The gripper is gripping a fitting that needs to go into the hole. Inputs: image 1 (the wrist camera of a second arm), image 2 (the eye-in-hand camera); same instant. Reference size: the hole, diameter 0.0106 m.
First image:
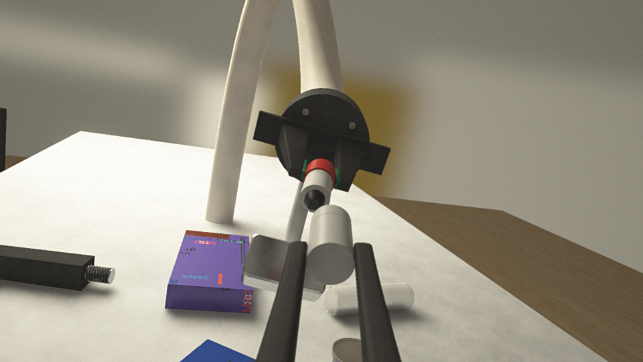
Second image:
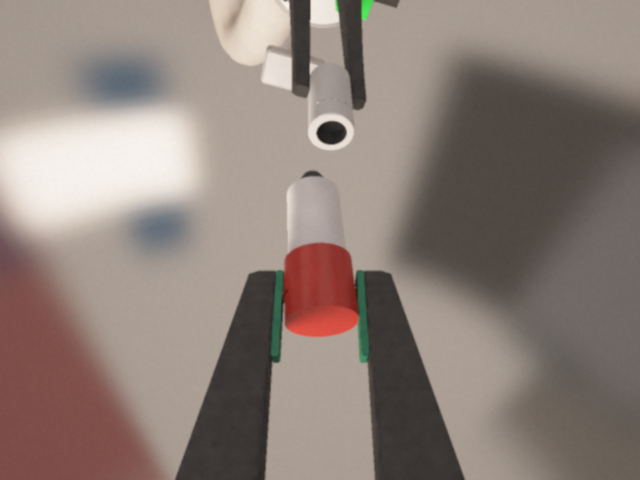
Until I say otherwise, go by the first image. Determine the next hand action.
Swing the fitting's back end 3° left, pivoting on its tip. Shift the fitting 7.9 mm right and 5.0 mm toward the camera. Then push it straight in.
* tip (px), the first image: [313, 204]
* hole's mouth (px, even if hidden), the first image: [331, 222]
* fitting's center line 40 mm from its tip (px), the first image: [320, 176]
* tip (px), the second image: [312, 177]
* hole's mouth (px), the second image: [331, 133]
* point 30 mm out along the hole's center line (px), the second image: [334, 199]
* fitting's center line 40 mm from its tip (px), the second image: [320, 300]
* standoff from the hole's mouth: 27.3 mm
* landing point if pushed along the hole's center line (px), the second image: [311, 117]
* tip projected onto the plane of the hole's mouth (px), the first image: [310, 232]
